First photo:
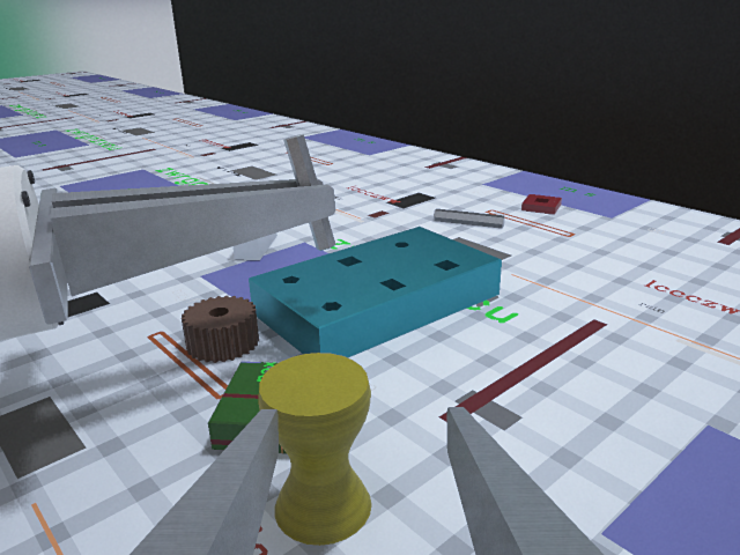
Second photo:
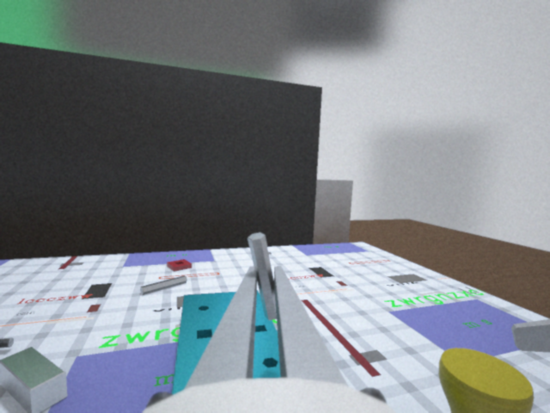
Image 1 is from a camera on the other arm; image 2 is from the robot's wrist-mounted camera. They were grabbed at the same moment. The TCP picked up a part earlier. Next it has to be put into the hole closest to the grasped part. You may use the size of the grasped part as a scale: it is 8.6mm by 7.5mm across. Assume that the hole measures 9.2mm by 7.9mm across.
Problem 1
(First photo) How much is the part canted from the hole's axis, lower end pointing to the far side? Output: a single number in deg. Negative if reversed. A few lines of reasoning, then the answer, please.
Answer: If it were straight, the part would be seen about 68° from end-on
It's seen about 77° from end-on
Its top leans 77 - 68 = 9° to the far side, so its lower end points to the near side
Final answer: -9

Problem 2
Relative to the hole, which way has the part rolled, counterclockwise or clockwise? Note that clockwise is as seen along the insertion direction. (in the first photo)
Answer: clockwise

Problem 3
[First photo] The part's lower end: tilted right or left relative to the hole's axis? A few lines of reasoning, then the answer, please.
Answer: Lower end at [326, 247]
30 mm back along its center line: [305, 177]
If it were straight, that would be at [322, 177]
The difference has a component of 17.0 px left
At about 2.51 px/mm, that's 17.0 / 2.51 = 6.8 mm
Its top leans asin(6.8 / 30) = 13° that way, so its lower end points right
Final answer: right

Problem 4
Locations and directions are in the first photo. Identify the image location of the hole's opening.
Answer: [331, 306]

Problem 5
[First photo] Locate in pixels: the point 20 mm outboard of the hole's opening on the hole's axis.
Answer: [329, 264]

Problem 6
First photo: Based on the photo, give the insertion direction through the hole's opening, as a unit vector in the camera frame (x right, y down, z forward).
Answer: [0.02, 0.90, 0.43]

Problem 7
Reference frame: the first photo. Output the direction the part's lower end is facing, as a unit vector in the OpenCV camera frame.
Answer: [0.26, 0.92, 0.29]

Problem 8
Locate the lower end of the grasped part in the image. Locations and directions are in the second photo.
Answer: [272, 315]

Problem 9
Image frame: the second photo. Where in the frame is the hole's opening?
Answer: [270, 362]

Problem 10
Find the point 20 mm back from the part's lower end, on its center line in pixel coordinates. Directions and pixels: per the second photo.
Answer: [266, 283]

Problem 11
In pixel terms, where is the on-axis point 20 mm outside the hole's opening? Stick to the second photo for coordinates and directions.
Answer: [271, 328]

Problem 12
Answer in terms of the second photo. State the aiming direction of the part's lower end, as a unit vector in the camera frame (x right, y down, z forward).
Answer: [0.18, 0.94, 0.29]

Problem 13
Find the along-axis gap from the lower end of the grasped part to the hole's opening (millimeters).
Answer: 28.1

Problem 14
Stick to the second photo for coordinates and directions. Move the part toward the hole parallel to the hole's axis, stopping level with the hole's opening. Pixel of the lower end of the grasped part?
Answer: [270, 363]

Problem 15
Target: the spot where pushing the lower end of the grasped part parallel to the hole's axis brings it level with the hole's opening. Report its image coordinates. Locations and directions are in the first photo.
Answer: [329, 307]

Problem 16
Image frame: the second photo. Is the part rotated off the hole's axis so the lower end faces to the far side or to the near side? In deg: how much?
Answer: 10 deg to the far side
